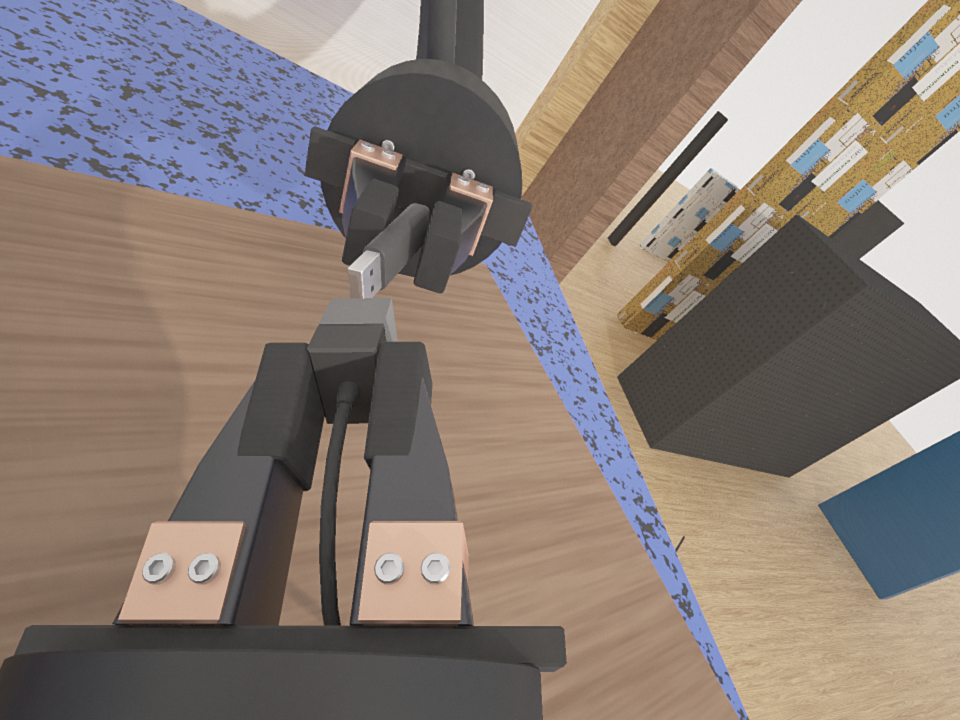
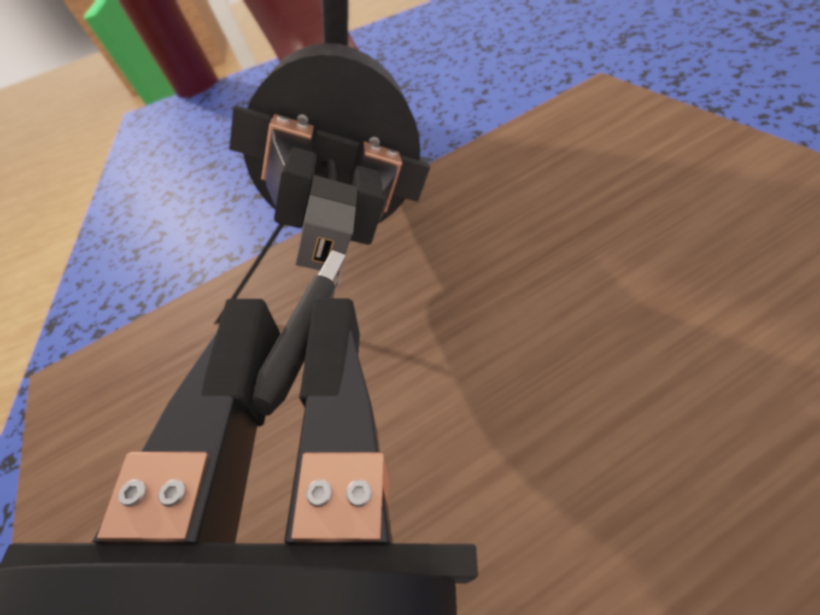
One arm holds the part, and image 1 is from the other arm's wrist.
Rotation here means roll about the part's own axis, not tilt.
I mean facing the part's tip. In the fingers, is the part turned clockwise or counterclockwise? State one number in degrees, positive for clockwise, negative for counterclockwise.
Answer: -15
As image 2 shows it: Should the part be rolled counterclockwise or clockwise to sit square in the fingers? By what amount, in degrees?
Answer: counterclockwise, 15 degrees
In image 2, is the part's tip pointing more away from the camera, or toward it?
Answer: away
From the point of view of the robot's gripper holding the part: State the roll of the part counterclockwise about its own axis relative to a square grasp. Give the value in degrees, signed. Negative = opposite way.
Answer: -15
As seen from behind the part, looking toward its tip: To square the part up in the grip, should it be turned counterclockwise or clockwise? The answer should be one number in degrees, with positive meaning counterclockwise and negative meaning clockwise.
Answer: 15
